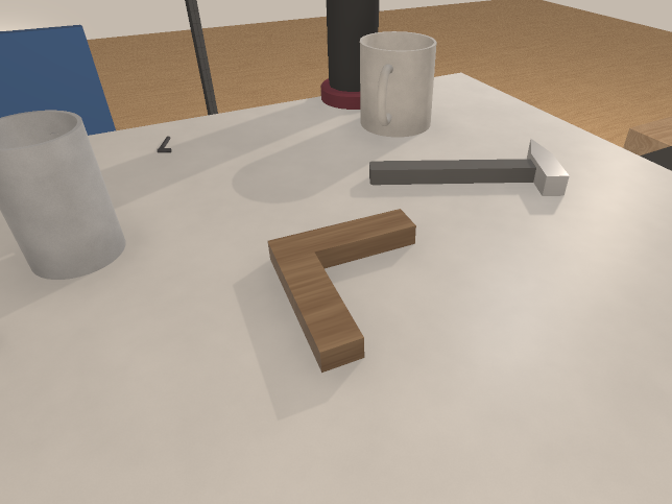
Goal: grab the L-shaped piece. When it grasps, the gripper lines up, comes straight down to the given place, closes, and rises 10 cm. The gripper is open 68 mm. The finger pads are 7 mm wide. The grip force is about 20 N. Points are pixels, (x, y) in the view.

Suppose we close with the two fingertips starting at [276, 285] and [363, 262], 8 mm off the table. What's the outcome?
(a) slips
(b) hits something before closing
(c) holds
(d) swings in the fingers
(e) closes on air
c
